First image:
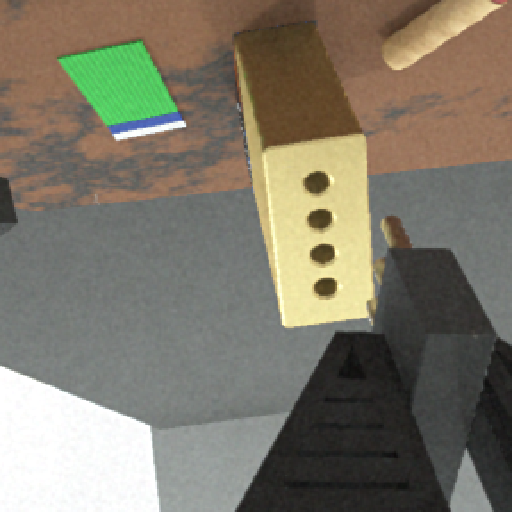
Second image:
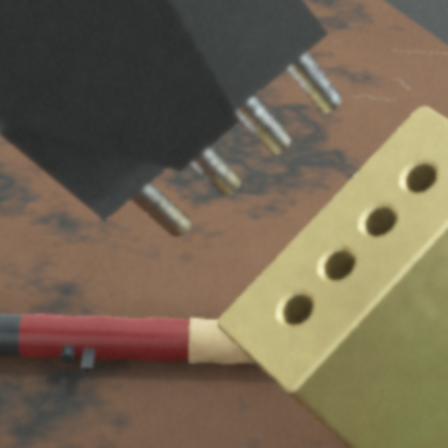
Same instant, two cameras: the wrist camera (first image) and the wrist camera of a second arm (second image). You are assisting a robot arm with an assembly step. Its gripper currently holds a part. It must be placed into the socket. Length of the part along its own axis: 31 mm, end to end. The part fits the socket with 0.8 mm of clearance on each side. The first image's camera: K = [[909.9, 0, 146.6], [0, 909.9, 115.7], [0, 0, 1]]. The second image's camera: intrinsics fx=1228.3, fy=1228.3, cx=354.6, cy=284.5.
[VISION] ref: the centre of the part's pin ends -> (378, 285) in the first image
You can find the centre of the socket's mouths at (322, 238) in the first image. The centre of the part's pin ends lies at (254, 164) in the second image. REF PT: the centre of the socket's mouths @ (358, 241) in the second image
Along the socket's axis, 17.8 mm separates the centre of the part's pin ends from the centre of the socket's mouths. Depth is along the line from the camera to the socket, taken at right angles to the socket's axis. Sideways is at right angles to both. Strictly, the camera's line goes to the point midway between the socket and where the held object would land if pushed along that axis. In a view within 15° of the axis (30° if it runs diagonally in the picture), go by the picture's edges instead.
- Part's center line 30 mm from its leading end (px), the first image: (435, 426)
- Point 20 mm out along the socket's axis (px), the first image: (345, 314)
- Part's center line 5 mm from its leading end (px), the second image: (233, 142)
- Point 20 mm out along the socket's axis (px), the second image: (291, 157)
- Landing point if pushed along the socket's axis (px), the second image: (314, 236)
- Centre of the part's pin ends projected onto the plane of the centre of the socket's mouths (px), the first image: (354, 219)
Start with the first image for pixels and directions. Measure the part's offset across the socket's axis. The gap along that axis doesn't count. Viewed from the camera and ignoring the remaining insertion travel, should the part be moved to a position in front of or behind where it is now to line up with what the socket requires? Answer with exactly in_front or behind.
behind
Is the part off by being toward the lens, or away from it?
Toward the lens, 1.8 mm.
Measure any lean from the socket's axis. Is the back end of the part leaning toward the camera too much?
Yes
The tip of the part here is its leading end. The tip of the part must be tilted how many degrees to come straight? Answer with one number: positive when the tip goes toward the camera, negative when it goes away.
+2°
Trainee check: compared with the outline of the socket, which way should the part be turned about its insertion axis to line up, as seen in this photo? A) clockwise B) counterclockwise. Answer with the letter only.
B
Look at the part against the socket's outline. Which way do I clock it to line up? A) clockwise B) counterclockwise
B
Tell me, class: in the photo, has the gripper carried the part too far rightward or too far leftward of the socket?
It has carried it too far rightward.
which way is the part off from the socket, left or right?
right
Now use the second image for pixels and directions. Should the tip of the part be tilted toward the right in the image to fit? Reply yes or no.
no
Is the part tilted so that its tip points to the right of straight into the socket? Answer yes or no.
yes
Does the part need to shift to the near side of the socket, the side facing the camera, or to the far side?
near
